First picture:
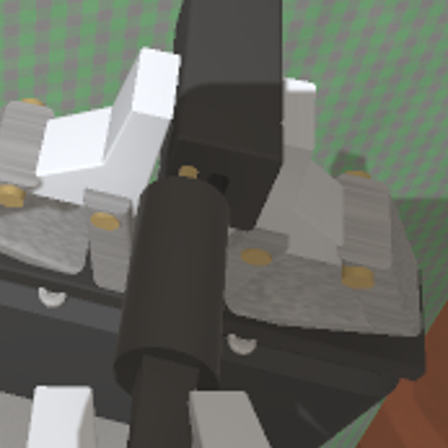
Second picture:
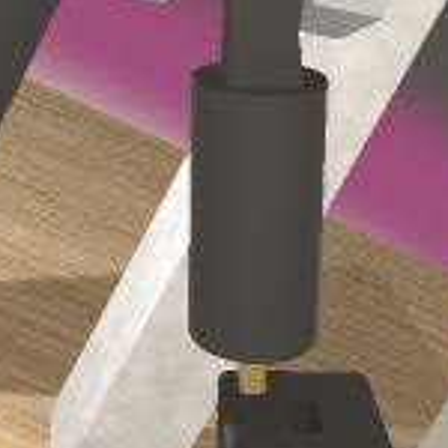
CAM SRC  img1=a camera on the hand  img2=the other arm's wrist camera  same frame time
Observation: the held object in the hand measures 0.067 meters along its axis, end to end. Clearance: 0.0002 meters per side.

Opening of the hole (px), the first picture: (216, 187)
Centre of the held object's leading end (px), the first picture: (186, 177)
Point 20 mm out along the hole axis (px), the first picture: (207, 333)
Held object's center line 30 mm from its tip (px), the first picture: (160, 418)
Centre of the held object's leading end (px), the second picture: (250, 380)
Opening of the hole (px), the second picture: (303, 416)
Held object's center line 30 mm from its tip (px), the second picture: (260, 25)
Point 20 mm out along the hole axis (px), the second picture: (317, 182)
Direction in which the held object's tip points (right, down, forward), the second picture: [-0.01, 0.97, 0.22]
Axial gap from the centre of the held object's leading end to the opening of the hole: 1.7 mm
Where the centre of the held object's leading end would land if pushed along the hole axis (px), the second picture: (250, 398)
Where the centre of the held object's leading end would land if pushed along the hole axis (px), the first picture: (187, 166)
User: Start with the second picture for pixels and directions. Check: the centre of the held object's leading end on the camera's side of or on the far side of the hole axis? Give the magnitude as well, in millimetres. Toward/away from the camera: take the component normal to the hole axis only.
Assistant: Far side, 2.1 mm
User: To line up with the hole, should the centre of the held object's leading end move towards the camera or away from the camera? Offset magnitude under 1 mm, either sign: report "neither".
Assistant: Towards
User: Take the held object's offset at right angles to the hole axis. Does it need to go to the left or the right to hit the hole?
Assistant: right
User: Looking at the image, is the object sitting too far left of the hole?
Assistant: Yes
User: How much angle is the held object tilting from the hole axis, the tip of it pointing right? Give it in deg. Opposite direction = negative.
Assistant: +1
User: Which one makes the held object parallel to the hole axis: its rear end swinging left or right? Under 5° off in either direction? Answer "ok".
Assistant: ok
